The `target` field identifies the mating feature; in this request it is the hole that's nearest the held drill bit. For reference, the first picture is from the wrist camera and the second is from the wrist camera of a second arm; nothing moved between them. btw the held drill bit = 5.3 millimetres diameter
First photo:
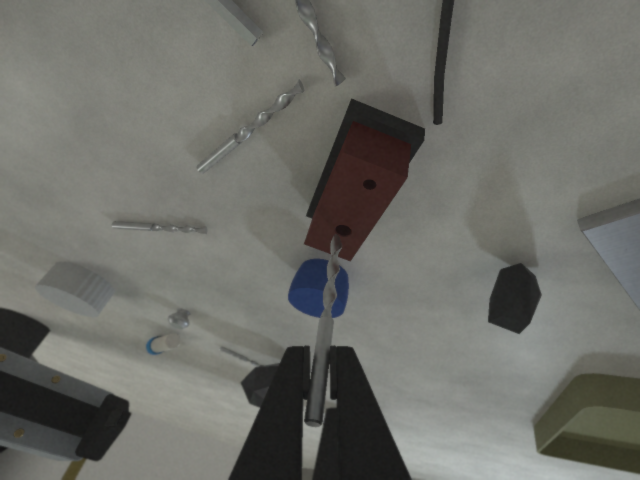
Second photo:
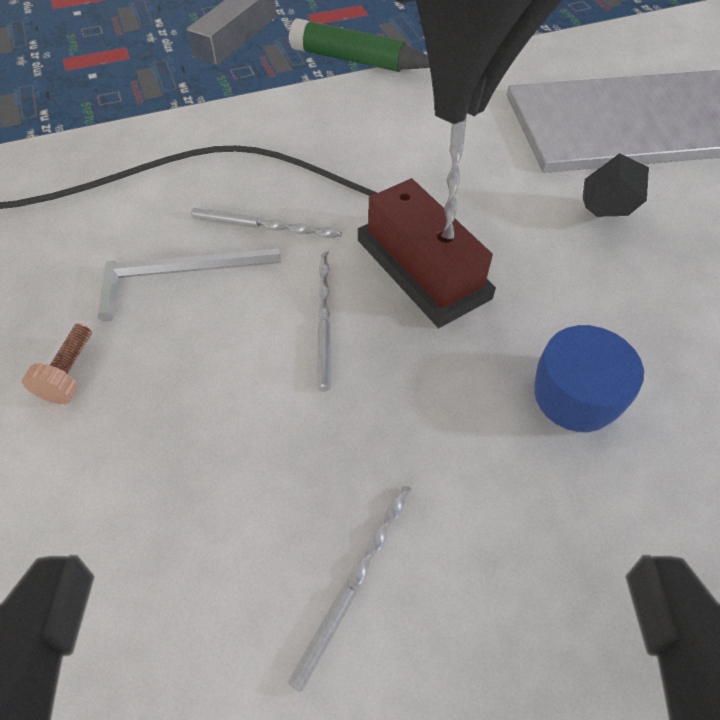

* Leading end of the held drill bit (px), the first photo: (337, 238)
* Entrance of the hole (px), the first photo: (343, 231)
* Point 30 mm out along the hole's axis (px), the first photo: (328, 288)
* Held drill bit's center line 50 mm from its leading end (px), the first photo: (324, 339)
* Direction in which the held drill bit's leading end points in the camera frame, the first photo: [0.13, -0.69, 0.72]
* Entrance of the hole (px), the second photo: (445, 236)
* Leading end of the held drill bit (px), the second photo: (447, 236)
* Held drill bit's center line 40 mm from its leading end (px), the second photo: (456, 148)
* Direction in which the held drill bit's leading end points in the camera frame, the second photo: [0.02, 0.69, 0.72]
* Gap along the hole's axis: 2.7 mm
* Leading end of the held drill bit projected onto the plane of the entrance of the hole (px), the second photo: (447, 241)
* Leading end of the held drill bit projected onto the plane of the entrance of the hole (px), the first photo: (338, 233)
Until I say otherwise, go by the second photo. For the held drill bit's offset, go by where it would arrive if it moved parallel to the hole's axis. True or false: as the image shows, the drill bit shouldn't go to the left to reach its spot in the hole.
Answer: False
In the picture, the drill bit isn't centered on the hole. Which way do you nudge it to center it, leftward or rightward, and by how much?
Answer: Leftward, 1.1 mm
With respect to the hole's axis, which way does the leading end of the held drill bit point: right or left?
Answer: Right
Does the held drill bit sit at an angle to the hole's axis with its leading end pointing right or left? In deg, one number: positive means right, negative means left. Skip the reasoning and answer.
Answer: 3
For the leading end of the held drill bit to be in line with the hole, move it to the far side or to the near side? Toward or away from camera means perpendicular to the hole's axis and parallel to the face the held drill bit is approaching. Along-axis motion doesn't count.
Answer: Far side
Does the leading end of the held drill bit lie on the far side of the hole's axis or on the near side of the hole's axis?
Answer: Near side
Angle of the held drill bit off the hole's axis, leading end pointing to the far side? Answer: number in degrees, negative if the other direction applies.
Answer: -9
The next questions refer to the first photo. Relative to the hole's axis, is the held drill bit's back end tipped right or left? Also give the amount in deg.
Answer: Right, 5°
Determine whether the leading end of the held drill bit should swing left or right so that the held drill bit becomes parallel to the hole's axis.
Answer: Right
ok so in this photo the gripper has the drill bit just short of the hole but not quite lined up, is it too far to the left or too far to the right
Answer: too far to the left
